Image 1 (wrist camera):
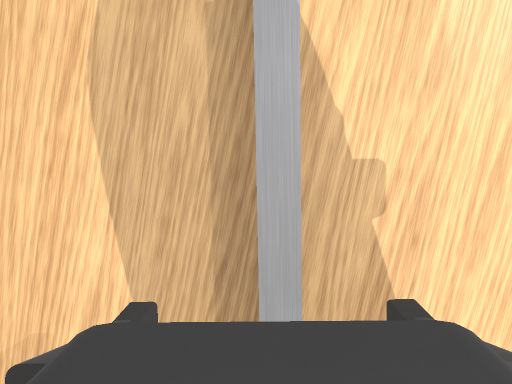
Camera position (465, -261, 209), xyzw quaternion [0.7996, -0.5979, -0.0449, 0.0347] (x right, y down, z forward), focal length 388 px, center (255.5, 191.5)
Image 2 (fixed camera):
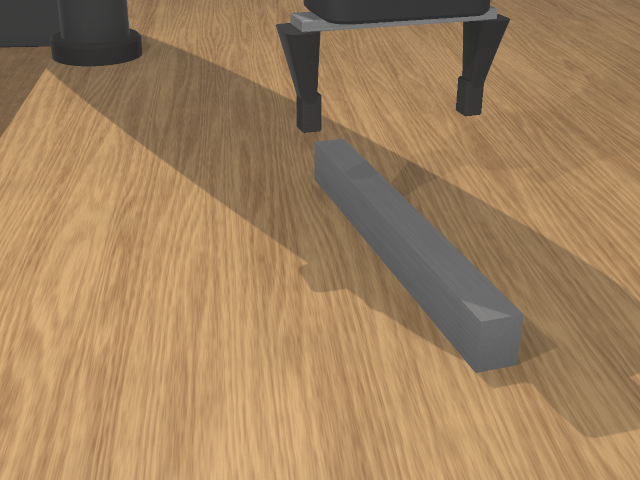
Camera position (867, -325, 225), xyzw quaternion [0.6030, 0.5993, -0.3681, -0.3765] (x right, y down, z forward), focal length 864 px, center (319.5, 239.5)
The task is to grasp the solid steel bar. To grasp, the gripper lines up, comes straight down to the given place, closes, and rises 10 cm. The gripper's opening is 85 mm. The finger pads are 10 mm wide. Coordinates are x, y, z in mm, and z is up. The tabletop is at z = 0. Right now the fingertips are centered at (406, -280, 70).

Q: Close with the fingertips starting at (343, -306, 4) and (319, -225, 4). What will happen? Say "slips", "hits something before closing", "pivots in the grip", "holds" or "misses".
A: hits something before closing
